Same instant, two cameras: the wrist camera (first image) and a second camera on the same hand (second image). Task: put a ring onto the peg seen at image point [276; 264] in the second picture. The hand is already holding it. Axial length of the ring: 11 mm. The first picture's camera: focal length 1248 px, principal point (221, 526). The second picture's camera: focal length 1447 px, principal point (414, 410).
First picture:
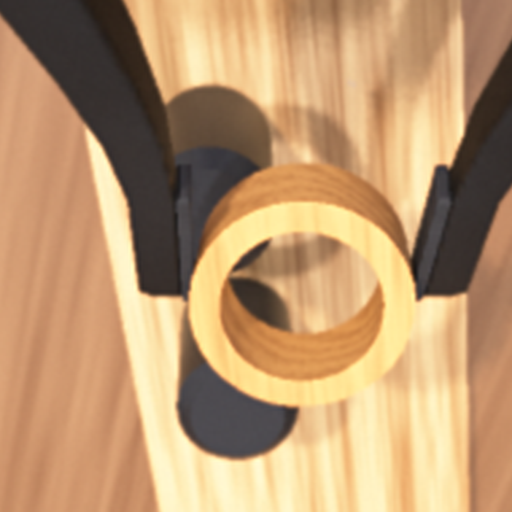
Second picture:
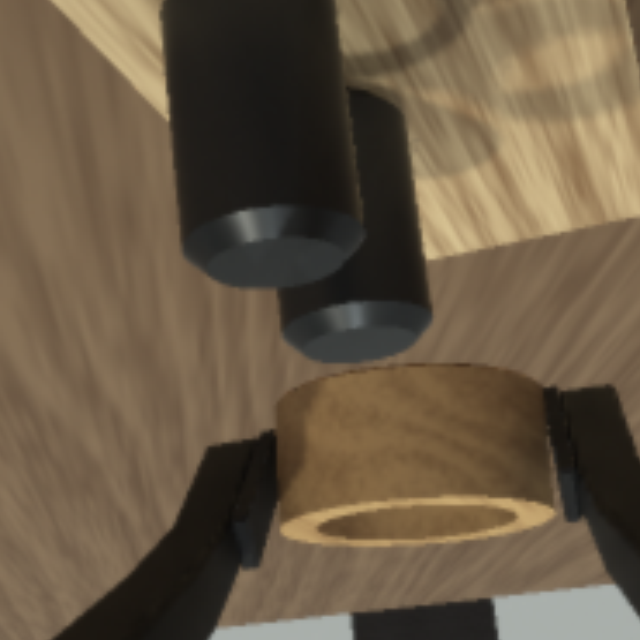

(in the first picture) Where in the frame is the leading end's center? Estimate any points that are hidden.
(303, 264)

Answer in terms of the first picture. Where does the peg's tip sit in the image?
(209, 220)

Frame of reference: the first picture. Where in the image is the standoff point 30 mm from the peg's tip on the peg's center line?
(207, 340)

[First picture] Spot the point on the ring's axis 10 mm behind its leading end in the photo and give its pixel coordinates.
(301, 306)

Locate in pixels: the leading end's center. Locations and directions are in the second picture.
(409, 399)

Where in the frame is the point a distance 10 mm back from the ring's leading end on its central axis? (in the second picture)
(416, 516)

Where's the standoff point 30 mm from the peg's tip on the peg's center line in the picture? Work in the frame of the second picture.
(313, 600)

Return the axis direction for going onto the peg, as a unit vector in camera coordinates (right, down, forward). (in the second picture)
[-0.13, -0.96, 0.26]

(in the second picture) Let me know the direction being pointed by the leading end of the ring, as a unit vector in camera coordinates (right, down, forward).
[-0.06, -0.97, 0.24]

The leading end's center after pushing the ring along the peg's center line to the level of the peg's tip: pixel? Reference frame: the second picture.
(388, 241)

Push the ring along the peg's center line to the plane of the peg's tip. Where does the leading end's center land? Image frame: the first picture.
(296, 212)

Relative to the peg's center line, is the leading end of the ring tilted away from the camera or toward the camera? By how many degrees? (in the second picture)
toward, 1°

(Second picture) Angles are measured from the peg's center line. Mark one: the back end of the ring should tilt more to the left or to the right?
right

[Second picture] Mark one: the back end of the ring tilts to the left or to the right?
left

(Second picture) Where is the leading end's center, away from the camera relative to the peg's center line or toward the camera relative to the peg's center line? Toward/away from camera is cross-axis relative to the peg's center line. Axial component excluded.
toward

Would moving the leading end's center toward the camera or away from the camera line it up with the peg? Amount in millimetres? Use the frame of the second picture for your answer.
away, 2 mm
